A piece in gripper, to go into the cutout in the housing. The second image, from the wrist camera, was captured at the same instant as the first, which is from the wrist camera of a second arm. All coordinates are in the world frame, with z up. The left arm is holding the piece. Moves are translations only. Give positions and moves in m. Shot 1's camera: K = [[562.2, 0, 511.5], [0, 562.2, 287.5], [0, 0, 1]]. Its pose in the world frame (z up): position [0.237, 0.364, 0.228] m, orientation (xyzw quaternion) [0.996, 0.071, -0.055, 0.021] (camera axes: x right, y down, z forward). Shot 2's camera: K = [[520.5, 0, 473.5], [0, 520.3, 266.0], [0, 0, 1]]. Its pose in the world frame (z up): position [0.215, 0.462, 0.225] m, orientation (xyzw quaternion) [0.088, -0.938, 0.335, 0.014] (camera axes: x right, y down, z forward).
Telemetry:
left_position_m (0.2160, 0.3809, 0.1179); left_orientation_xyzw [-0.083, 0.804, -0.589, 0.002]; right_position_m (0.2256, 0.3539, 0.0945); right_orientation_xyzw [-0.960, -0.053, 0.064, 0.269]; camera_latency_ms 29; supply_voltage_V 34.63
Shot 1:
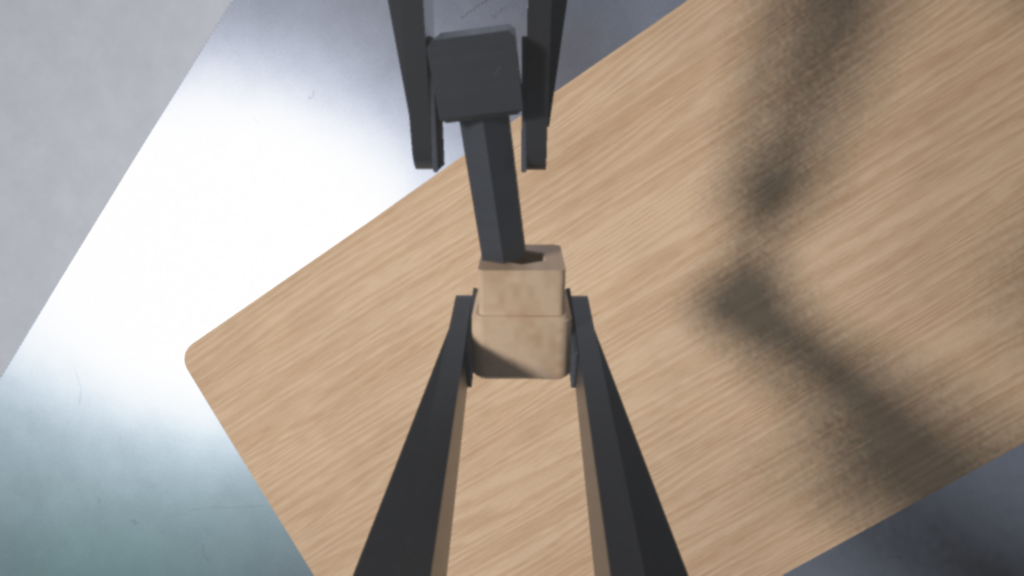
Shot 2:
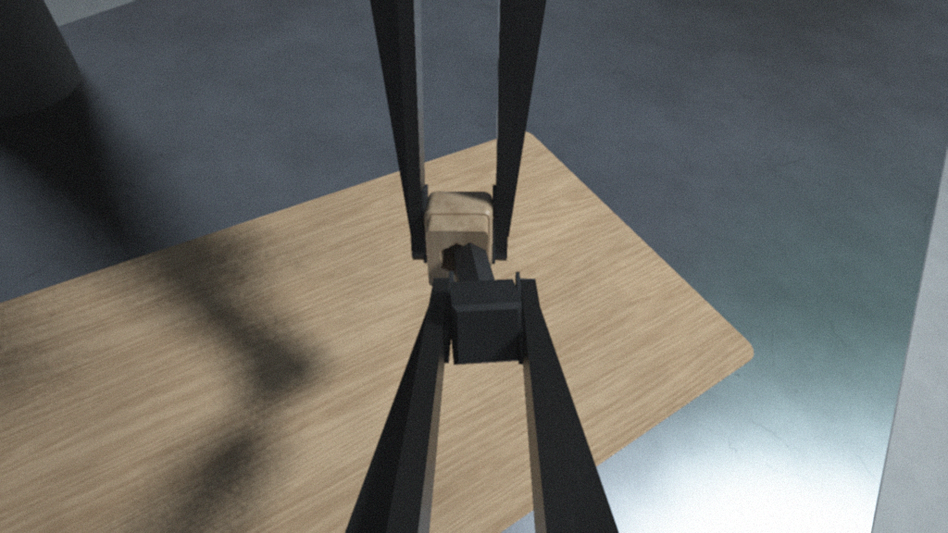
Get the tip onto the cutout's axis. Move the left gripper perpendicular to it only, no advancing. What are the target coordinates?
(0.2196, 0.3817, 0.1167)
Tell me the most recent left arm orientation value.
[-0.083, 0.804, -0.589, 0.002]
